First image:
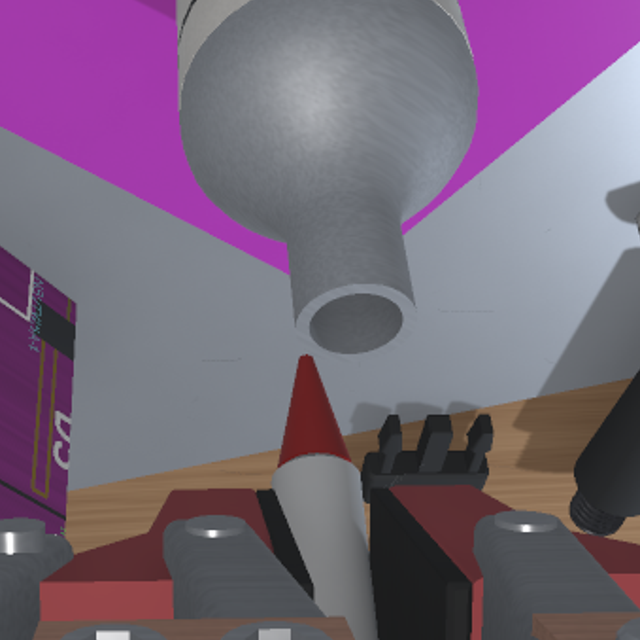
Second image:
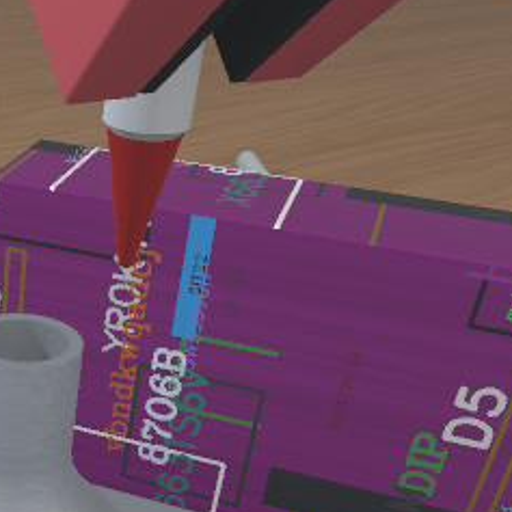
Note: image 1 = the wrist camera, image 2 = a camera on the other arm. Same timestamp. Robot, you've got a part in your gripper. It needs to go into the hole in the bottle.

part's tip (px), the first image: (305, 359)
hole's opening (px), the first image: (355, 324)
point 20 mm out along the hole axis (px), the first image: (374, 455)
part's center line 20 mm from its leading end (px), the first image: (318, 509)
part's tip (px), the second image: (125, 264)
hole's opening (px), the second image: (22, 340)
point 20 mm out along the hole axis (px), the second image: (34, 185)
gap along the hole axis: 12 mm
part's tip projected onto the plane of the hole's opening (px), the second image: (112, 355)
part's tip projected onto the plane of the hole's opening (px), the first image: (297, 280)

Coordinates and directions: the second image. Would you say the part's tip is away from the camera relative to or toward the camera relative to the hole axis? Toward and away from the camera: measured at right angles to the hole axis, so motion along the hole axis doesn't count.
toward

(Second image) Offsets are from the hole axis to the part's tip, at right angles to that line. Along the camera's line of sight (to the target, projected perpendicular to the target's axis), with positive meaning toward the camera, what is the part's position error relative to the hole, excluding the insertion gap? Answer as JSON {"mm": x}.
{"mm": 2}

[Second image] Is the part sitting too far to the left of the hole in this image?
No
